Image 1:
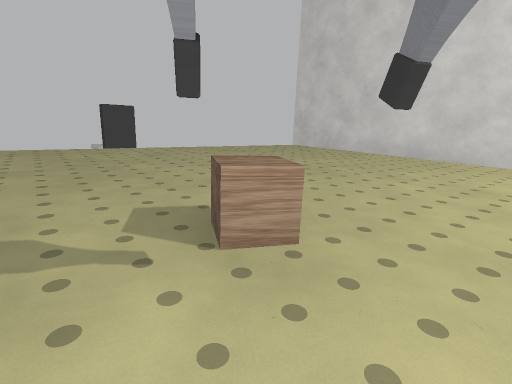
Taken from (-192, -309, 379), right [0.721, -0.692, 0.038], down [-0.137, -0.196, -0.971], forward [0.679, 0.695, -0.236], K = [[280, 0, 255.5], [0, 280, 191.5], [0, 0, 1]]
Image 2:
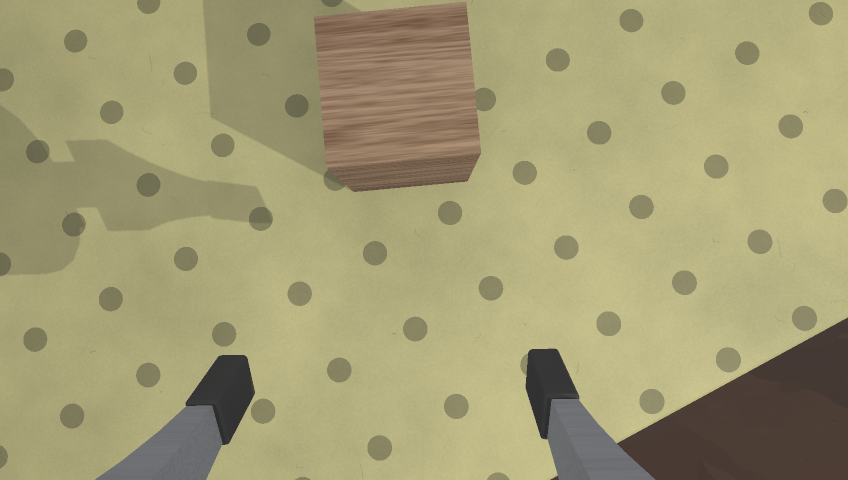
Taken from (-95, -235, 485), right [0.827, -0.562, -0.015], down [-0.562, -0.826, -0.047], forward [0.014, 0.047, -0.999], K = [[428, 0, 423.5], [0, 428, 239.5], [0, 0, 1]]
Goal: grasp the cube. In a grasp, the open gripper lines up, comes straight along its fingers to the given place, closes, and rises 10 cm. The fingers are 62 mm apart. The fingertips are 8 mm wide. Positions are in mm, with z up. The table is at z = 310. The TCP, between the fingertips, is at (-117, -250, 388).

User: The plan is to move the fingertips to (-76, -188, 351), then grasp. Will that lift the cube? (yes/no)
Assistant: yes

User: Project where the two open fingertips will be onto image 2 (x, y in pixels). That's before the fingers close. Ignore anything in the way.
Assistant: (301, 108) and (495, 103)

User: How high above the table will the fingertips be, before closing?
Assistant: 41 mm

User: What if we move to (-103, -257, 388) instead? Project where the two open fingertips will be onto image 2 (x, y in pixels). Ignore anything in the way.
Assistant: (318, 364) and (593, 358)

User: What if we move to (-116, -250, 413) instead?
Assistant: (190, 413) and (561, 407)

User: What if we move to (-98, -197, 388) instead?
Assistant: (192, 137) and (458, 129)

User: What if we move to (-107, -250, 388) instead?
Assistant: (286, 350) and (560, 345)

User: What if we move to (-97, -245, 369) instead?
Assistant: (331, 298) and (561, 293)

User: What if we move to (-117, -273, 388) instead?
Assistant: (308, 461) and (586, 456)
